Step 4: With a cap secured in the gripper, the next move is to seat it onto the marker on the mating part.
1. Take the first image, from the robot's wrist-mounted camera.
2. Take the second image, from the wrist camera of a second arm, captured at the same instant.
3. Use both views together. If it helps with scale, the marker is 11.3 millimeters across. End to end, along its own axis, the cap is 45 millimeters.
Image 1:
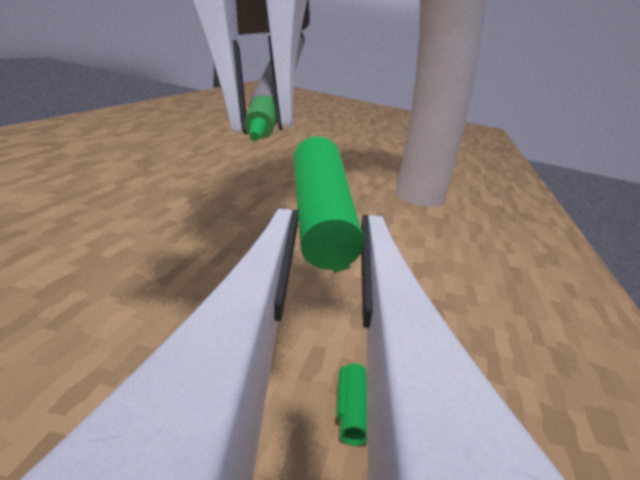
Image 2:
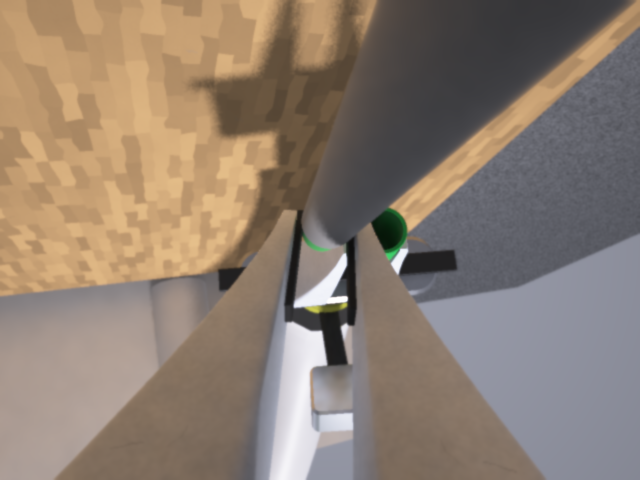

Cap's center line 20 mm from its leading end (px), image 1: x=322, y=191
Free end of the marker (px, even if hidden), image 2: x=318, y=237
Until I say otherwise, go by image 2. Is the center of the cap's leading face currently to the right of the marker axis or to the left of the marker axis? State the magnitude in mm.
Right, 21 mm
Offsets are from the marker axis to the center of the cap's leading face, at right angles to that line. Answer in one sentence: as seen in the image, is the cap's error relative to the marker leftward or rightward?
Its error is rightward.
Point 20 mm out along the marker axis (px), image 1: x=242, y=167
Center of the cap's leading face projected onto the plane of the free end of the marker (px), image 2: x=390, y=225
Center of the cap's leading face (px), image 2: x=383, y=230
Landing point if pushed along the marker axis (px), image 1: x=318, y=146
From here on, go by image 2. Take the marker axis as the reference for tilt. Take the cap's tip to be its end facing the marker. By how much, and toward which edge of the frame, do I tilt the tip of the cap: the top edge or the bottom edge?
2° toward the bottom edge
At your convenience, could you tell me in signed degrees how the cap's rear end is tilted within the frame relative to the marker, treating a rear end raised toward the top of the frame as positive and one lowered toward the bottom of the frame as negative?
-2°
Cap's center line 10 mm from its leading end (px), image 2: x=379, y=236
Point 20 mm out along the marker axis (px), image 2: x=311, y=246
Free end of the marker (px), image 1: x=254, y=136
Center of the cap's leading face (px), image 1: x=316, y=158
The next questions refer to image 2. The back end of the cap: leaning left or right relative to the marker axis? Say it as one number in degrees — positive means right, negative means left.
9
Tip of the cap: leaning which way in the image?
Left
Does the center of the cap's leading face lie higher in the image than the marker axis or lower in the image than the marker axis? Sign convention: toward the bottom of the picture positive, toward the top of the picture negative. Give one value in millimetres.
-4
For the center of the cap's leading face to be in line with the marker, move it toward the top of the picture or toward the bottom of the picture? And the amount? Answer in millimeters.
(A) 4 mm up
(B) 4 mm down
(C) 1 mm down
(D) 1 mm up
B
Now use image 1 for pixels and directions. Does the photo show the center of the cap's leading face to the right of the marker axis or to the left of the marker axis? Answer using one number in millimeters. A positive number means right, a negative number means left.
21
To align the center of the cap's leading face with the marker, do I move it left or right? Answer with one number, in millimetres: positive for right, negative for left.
-21
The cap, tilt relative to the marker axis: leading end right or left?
Left
